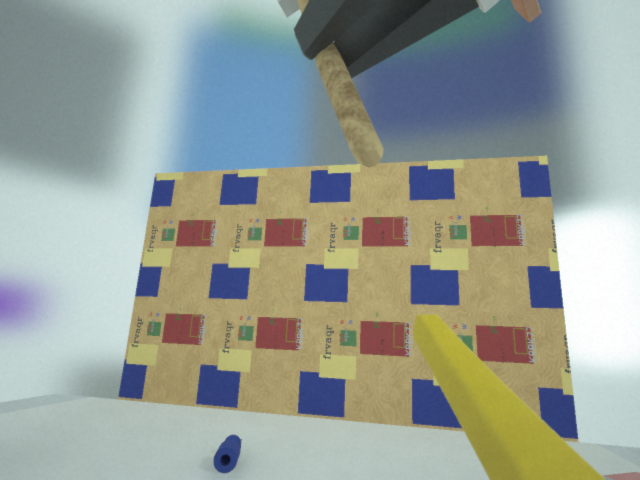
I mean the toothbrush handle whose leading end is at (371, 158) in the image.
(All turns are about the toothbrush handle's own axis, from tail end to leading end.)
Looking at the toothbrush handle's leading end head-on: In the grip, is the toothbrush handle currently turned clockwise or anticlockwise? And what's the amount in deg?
Clockwise, 15.7°
